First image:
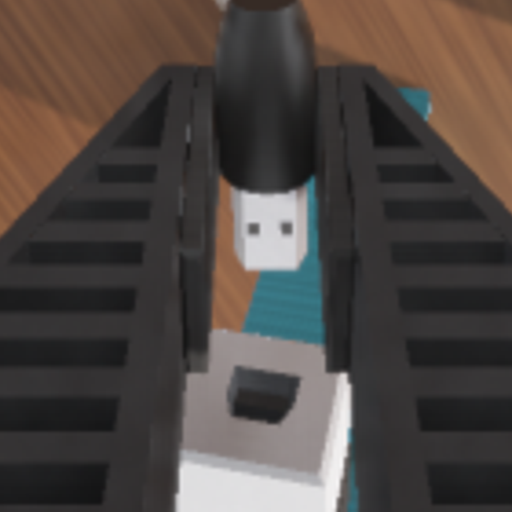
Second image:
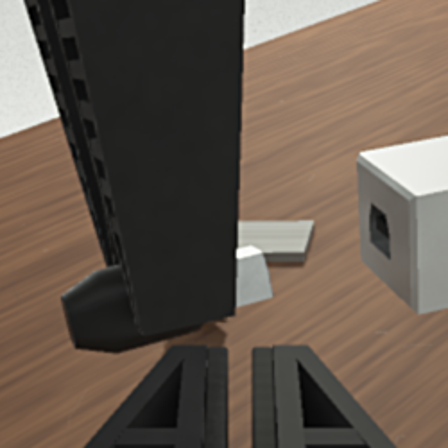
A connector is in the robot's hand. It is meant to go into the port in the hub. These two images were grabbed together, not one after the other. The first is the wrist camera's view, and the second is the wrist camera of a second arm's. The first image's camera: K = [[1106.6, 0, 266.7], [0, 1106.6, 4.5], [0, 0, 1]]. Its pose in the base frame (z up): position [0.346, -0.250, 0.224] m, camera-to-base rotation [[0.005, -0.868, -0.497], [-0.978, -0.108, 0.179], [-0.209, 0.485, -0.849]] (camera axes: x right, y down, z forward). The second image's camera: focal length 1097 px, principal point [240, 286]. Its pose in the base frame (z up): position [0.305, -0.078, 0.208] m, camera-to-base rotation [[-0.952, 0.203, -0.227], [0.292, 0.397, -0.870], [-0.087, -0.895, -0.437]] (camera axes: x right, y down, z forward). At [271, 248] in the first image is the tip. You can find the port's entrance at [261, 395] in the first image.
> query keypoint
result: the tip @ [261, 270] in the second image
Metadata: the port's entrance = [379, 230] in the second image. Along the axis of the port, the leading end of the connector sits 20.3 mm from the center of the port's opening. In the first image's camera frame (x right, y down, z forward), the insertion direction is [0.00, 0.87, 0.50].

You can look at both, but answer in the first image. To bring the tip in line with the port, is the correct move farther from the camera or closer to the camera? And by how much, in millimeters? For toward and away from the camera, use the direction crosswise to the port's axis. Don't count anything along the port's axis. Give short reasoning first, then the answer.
The first image: tip at [271, 248], port at [261, 395]
The second image: tip at [261, 270], port at [379, 230]
Let g be the gap along the axis, d the offset away from the first image's camera, and s the offset to the right in the first image
s ≈ 1.1 mm
In the first image it looks 15.4 mm out along the axis: 0.65 g + 0.76 d = 15.4
In the second image it looks 19.6 mm out along the axis: 0.93 g + 0.08 d + 0.35 s = 19.6
Solving: g = 20.4 mm, d = 2.8 mm
So: 2.8 mm closer
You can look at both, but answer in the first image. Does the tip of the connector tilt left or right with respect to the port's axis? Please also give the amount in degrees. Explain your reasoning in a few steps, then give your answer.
Tip at [271, 248]
30 mm back along its center line: [264, 9]
If it were straight, that would be at [271, 16]
The difference has a component of 7.5 px left
At about 10.14 px/mm, that's 7.5 / 10.14 = 0.7 mm
Its tail end leans asin(0.7 / 30) = 1° that way, so its tip points right
So: 1° right
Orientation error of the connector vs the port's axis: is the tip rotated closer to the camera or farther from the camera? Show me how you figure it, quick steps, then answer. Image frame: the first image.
If it were straight, the connector would be seen about 48° from end-on
It's seen about 50° from end-on
Its tail end leans 50 - 48 = 2° farther from the camera, so its tip points closer to the camera
So: closer
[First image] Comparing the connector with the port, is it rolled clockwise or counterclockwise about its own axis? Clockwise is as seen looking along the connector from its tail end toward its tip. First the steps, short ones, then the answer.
Across its tip, its midline runs from [235, 249] to [307, 248]
Matched to the port, that would run from [236, 244] to [306, 253]
So it's rolled about 12° counterclockwise
So: counterclockwise
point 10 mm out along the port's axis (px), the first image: [261, 334]
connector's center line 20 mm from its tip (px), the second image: [142, 302]
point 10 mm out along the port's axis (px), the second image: [322, 242]
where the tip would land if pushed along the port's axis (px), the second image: [378, 245]
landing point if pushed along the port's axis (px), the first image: [270, 376]
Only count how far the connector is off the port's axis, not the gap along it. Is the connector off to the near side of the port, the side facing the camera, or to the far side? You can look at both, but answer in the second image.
far
